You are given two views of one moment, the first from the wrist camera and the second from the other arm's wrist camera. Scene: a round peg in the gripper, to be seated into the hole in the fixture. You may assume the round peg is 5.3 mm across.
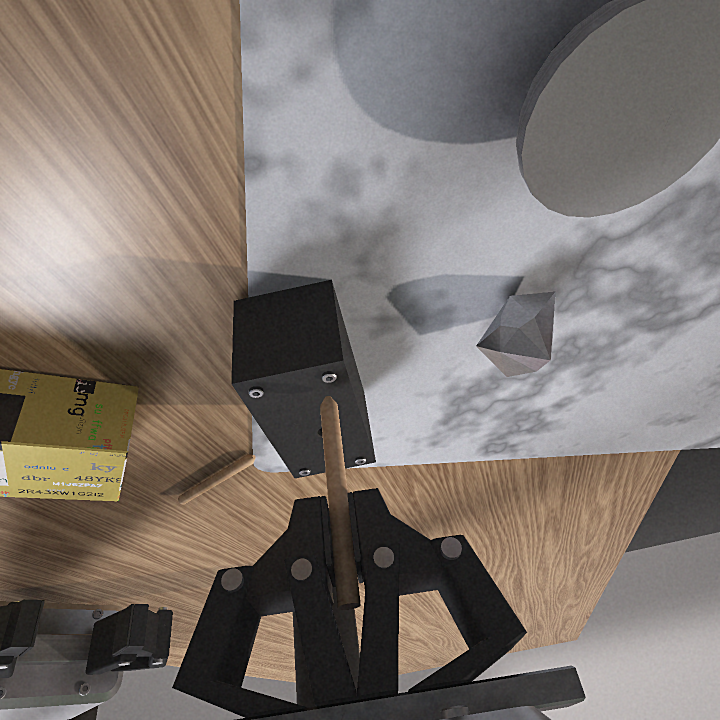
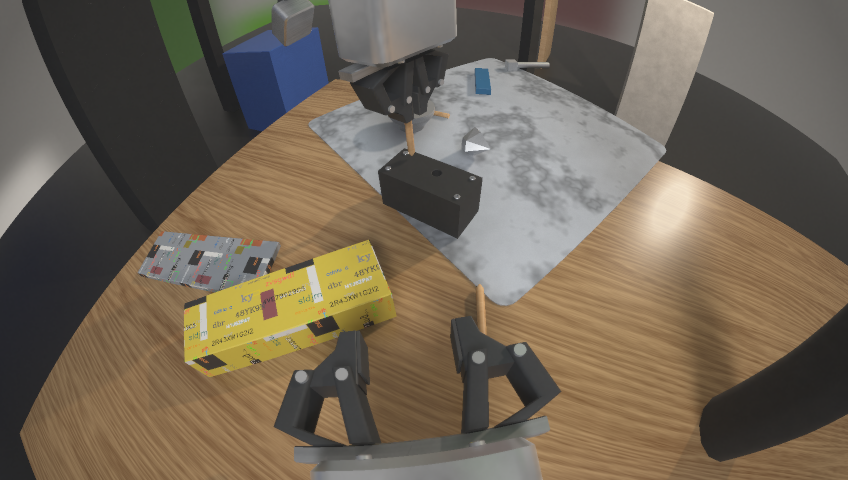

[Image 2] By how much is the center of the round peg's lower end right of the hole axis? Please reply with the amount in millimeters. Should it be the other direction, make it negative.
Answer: -17.7
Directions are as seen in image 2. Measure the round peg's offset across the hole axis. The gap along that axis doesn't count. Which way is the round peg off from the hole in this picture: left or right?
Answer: left
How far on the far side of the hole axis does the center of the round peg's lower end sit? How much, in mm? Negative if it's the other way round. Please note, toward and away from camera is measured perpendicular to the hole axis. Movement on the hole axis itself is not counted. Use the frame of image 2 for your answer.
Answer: 18.6
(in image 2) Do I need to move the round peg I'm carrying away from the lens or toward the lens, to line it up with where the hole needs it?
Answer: I need to move it toward the lens.
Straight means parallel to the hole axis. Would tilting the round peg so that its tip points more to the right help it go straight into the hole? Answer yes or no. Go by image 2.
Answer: no
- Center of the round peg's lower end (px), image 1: [328, 397]
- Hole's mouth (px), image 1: [327, 432]
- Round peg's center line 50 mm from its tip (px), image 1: [345, 565]
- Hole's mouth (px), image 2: [436, 172]
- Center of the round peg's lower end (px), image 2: [411, 155]
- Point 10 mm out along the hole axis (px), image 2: [436, 161]
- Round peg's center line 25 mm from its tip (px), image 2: [408, 126]
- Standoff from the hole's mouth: 2.8 mm
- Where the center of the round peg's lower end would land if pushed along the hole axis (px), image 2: [412, 158]
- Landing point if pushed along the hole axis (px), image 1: [327, 390]
